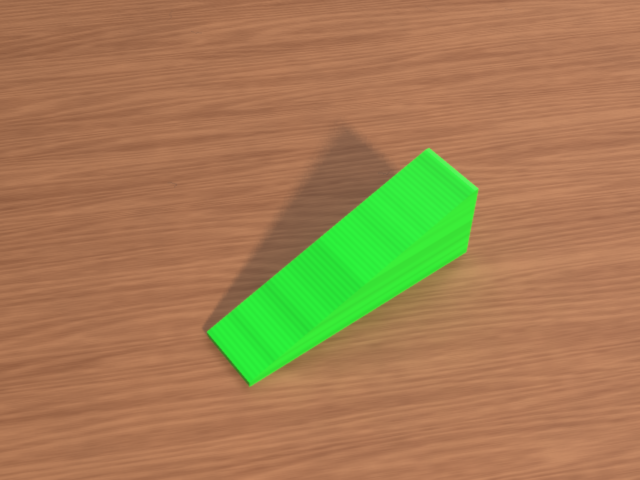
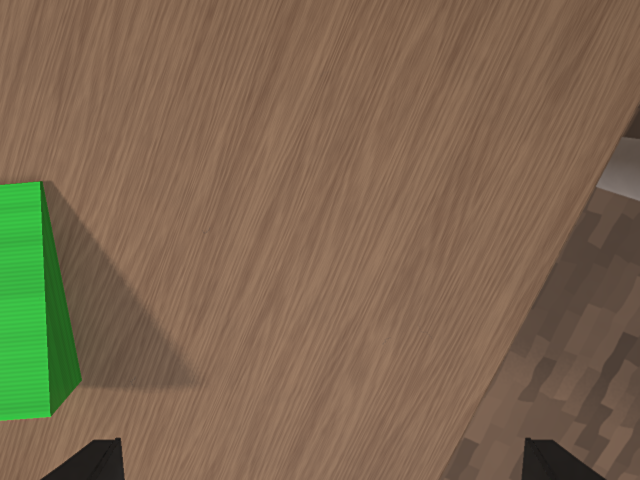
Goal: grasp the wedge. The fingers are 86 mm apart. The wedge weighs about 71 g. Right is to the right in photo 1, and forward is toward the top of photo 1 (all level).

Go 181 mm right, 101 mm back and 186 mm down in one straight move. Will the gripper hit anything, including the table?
No.
